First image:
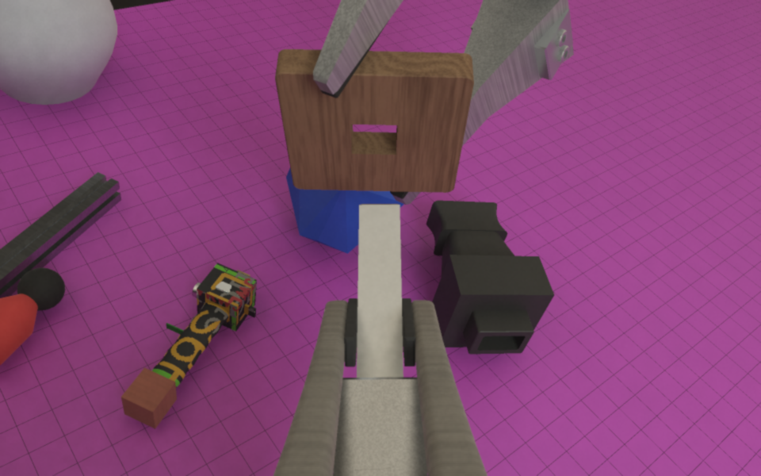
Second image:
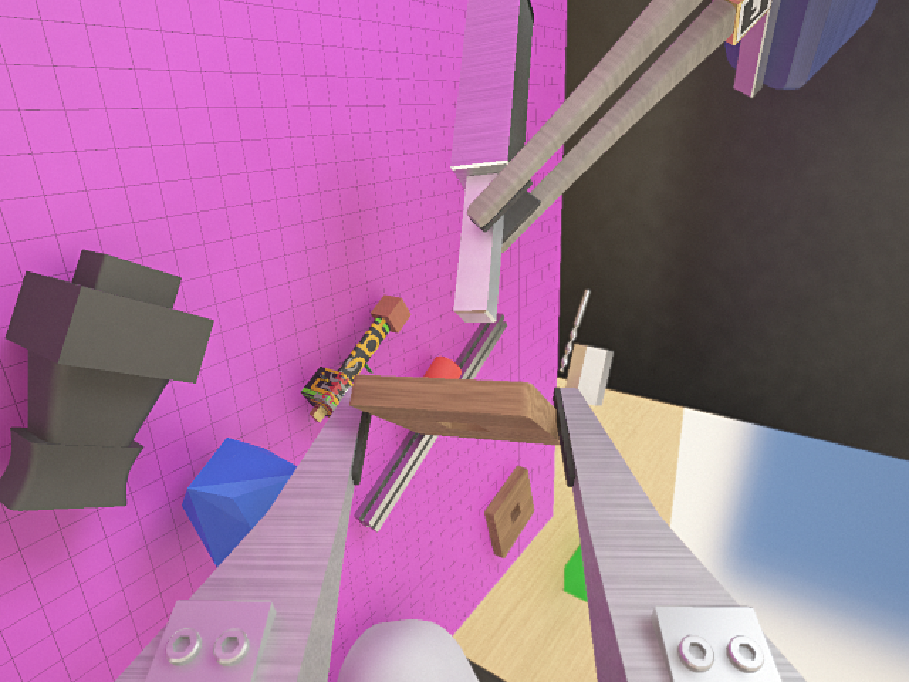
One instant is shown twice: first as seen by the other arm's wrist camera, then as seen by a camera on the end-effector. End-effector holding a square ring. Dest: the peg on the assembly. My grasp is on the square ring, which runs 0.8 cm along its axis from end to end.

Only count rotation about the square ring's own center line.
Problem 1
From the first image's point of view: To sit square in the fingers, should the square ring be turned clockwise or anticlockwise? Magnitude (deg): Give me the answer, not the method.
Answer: anticlockwise, 19 deg

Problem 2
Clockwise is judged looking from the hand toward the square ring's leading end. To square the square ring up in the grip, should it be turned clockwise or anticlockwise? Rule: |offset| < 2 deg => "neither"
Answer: clockwise

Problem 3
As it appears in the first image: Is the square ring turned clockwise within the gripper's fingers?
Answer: yes
